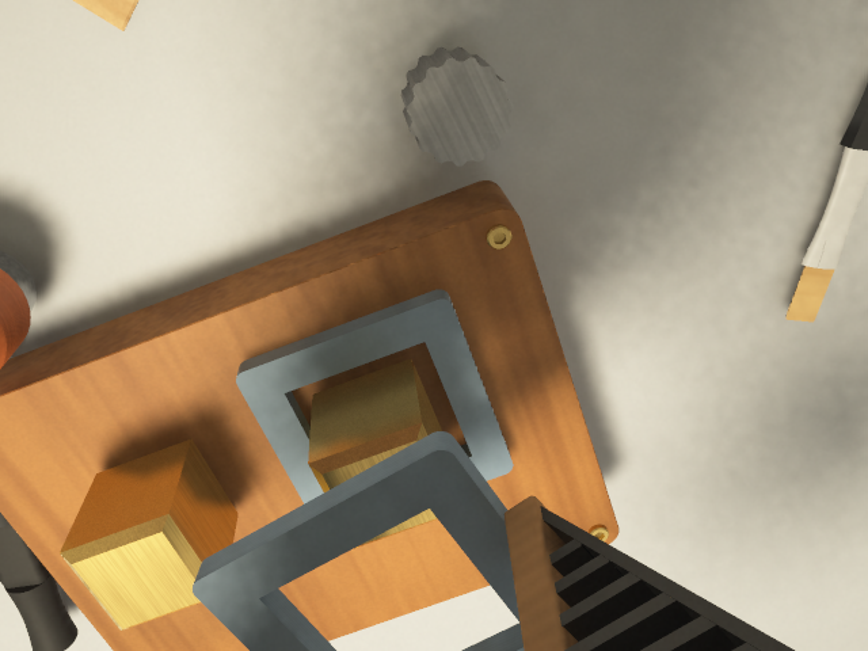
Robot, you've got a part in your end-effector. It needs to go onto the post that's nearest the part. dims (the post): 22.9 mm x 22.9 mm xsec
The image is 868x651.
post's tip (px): x=387, y=494
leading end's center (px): x=400, y=596
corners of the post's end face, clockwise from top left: x=321, y=474, x=416, y=440, x=449, y=513, x=359, y=545
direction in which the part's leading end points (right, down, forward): [-0.01, -0.41, 0.91]
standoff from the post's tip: 24 mm
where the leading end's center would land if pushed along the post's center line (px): x=392, y=504

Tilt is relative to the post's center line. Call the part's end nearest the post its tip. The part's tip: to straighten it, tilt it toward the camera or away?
Toward, by 2.4°.

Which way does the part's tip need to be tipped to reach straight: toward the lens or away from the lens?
Toward the lens, by 2.4°.

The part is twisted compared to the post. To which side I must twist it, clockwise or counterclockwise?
Clockwise

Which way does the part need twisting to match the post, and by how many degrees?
Clockwise, 12.9°

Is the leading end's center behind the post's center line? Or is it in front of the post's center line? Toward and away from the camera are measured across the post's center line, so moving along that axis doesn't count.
behind

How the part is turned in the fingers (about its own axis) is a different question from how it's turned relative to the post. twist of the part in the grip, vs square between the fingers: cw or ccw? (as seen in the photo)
cw
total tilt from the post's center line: 5.9 degrees
